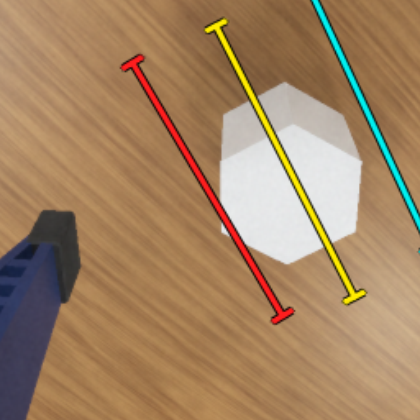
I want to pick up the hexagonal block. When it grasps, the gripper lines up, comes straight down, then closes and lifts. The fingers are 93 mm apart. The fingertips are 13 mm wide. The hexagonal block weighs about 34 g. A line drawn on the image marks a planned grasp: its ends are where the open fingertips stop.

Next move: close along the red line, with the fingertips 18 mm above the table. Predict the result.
It slips out as the fingers close.
